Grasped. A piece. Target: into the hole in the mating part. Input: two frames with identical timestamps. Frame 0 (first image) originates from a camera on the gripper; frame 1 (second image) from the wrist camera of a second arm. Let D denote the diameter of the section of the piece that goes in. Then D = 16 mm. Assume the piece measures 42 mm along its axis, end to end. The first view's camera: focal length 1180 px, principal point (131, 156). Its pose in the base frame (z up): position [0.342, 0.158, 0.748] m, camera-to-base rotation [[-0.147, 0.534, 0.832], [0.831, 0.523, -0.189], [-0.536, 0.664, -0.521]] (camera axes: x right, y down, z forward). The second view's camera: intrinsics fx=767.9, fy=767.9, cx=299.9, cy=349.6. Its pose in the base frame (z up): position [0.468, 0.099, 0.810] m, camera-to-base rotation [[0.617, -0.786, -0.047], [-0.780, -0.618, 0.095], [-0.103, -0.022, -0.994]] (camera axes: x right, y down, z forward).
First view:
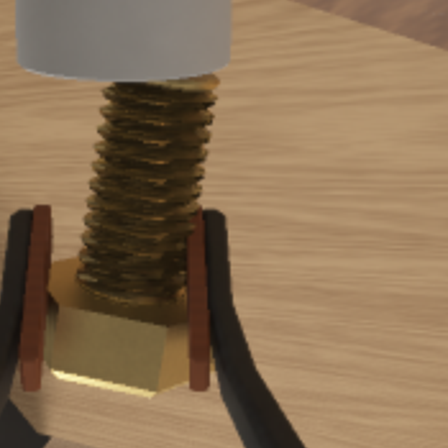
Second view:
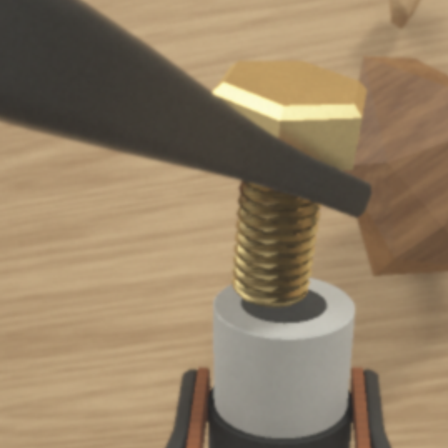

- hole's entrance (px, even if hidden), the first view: (123, 61)
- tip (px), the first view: (163, 69)
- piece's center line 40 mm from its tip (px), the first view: (120, 346)
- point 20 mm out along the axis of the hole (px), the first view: (124, 205)
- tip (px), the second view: (270, 287)
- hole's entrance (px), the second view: (284, 303)
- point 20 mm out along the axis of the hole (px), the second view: (287, 206)
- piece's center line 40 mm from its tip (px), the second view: (292, 91)
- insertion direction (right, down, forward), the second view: [-0.04, 0.87, 0.49]
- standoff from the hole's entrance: 1.3 mm
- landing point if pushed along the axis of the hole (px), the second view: (270, 293)
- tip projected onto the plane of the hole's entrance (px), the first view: (163, 60)
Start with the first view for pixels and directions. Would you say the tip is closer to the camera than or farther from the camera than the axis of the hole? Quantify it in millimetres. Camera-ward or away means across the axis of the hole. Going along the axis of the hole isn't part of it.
farther, 1.0 mm
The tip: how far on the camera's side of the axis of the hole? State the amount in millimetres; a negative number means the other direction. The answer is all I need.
-1.0
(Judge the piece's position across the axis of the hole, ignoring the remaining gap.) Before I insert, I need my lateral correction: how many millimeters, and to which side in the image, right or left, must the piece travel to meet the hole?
5.3 mm, left
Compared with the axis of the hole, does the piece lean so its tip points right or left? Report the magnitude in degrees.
right, 9 degrees
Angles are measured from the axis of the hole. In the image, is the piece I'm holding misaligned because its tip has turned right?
Yes
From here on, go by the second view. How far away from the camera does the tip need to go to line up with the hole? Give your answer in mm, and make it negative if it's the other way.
-4.6
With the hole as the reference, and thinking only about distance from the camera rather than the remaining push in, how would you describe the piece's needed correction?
Closer to the camera
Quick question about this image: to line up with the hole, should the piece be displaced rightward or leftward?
It should be displaced rightward.
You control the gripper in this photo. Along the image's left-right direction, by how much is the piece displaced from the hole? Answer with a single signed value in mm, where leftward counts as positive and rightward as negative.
+2.9 mm
